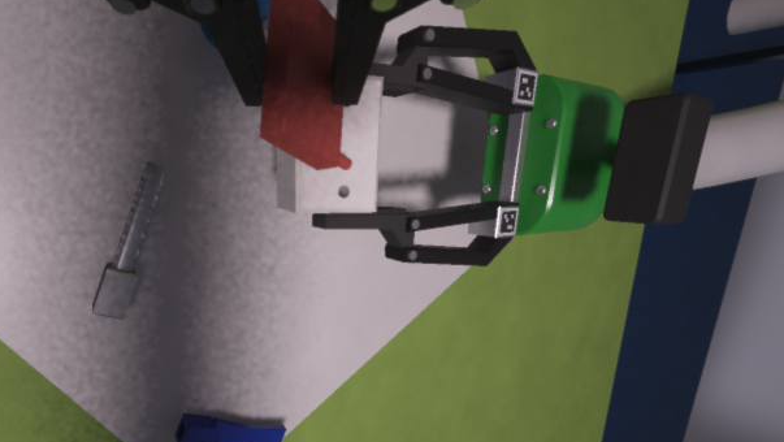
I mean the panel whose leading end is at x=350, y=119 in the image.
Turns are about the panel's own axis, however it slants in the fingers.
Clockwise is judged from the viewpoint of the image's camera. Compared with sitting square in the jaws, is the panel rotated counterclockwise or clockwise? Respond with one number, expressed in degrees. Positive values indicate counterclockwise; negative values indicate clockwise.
-4.8

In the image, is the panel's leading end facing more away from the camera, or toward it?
Away

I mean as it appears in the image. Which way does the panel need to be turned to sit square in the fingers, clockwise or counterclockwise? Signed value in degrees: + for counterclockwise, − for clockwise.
4.8

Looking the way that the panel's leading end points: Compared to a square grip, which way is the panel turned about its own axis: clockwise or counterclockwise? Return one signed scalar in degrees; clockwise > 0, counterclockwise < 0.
4.8

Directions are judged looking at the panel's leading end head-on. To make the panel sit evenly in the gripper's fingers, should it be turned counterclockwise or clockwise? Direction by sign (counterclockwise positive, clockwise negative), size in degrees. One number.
-4.8
